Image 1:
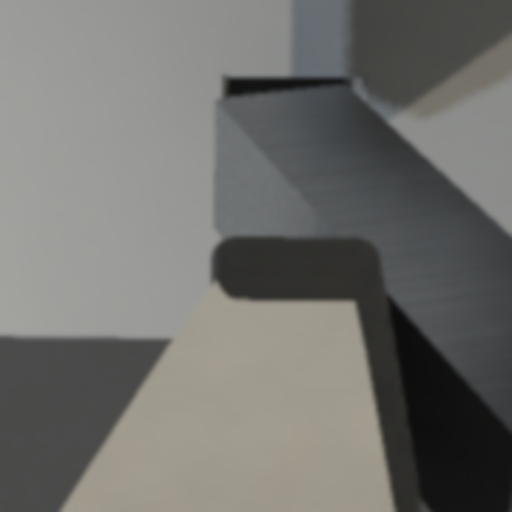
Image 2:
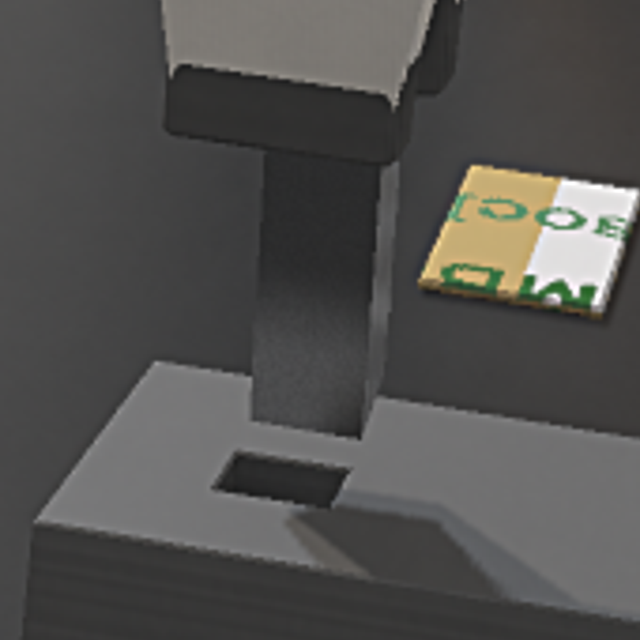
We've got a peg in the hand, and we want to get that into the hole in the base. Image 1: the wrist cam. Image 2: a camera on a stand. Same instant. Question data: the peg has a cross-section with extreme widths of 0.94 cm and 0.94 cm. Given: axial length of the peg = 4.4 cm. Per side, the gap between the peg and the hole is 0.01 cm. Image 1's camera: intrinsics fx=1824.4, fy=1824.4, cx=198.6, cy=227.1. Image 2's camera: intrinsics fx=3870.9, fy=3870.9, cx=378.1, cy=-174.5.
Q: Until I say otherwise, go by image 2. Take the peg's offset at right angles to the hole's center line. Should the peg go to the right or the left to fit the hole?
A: It should go to the left.

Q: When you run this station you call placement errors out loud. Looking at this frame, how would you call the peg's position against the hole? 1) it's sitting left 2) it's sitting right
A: 2

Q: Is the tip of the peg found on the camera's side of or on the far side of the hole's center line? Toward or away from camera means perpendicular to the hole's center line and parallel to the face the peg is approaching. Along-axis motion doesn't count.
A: far side

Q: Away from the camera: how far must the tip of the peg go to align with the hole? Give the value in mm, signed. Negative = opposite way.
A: -0.9

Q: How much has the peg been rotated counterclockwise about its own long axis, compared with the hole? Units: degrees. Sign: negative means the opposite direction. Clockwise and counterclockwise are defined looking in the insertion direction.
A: 0

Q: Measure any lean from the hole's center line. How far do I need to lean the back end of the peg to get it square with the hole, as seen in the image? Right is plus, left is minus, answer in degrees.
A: 2°

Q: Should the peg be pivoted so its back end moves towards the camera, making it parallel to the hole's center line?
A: no

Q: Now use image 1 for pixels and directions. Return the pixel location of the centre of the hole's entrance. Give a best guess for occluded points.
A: (292, 140)

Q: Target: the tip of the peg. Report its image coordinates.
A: (279, 156)

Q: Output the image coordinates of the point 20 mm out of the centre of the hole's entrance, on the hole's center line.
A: (303, 269)

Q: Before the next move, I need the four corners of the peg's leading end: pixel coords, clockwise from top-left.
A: (214, 99), (346, 84), (341, 210), (213, 227)

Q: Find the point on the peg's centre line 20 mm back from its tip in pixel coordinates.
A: (397, 285)

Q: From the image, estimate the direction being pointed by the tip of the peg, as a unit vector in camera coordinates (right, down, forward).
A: [-0.31, -0.41, 0.86]

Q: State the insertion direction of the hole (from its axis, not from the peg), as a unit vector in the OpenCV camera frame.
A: [0.01, -0.44, 0.90]

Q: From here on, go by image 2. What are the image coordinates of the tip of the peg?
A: (317, 396)

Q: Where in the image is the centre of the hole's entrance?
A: (282, 479)

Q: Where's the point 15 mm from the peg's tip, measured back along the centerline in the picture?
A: (327, 247)

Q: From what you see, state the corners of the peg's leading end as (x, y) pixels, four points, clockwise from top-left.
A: (274, 353), (384, 372), (361, 440), (249, 420)

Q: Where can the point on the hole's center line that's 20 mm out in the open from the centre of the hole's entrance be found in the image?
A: (308, 247)

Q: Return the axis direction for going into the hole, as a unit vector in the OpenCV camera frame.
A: [-0.11, 0.98, 0.18]

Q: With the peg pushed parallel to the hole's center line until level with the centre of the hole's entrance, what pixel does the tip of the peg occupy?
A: (308, 478)

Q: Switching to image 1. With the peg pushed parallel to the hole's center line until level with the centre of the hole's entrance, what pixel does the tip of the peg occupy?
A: (277, 115)

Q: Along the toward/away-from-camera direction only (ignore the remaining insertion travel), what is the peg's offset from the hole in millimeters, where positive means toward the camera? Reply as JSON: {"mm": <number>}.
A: {"mm": 2.0}
